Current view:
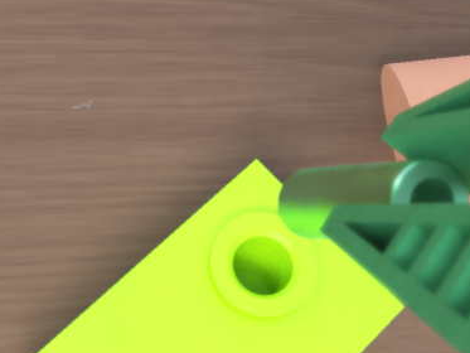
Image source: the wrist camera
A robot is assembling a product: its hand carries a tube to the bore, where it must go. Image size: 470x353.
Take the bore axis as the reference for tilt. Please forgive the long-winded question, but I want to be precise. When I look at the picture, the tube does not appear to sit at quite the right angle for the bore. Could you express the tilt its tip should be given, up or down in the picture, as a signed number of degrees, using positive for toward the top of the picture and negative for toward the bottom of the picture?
-20°

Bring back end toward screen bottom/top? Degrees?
Toward screen top, 20°

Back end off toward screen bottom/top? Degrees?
Toward screen bottom, 20°

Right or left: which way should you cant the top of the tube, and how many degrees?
Left, 5 degrees
